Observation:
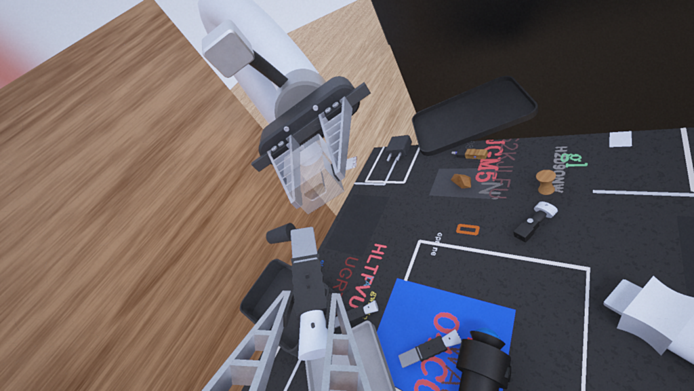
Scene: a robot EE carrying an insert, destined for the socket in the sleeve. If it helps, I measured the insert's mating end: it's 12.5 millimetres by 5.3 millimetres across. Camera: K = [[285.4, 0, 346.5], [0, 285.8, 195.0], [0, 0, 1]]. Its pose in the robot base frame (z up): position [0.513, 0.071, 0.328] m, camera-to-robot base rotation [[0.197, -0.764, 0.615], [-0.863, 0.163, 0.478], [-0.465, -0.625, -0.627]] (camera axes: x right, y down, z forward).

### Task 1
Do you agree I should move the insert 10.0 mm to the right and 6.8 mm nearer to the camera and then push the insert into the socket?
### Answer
No. Swing the insert's back end 2.3° to the left and 3.3° nearer to the camera, pivoting on its leading end. Roll it 30.9° anticlockwise, as seen from its back end. Then make that move, and push it straight in.

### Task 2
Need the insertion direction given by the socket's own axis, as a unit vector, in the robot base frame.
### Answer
[0.89, 0.44, -0.09]

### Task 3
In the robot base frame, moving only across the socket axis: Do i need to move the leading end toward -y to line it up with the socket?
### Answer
Yes

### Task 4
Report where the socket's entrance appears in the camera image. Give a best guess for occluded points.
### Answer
(315, 192)

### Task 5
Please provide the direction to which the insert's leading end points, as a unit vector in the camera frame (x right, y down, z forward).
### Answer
[-0.20, -0.60, 0.77]

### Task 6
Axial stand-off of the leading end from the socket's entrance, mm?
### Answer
27.6 mm

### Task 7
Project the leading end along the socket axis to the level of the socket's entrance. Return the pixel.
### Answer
(300, 202)

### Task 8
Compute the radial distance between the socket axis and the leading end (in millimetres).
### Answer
12.1
